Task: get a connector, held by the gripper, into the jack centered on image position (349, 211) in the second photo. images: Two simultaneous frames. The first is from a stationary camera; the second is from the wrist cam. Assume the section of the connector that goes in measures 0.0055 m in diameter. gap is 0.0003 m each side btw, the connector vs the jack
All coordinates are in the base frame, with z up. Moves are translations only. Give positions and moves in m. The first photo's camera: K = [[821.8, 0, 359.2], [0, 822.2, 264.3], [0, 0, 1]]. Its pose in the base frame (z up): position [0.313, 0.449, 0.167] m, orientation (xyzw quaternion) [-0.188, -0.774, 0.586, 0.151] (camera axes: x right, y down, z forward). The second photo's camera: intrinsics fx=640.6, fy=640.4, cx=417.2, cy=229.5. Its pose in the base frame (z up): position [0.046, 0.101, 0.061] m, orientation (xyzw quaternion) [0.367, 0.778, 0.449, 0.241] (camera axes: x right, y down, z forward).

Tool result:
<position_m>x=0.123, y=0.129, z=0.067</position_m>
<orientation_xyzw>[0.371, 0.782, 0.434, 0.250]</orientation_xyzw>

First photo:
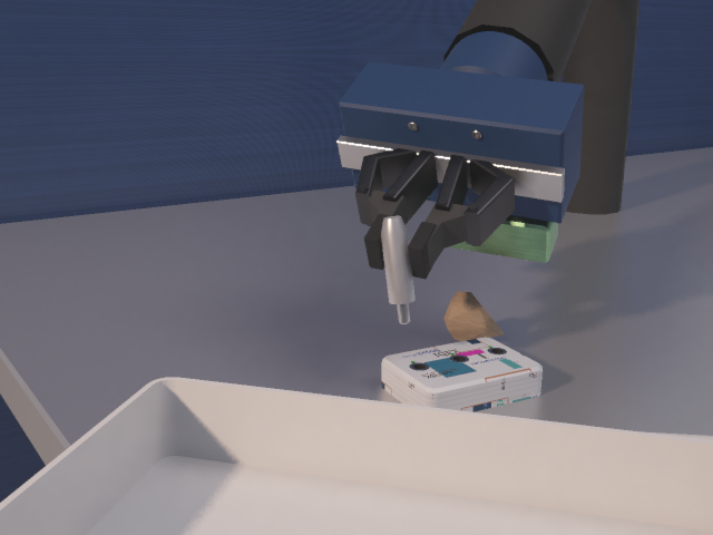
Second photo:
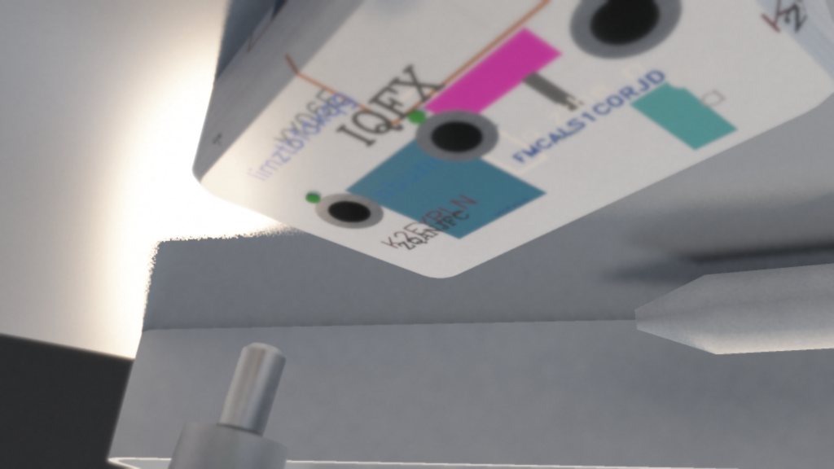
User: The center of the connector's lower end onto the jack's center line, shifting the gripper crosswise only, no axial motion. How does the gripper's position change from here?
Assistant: x=-0.005, y=0.007, z=0.000
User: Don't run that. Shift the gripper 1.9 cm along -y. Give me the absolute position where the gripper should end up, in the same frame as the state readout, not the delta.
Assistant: x=0.123, y=0.110, z=0.067
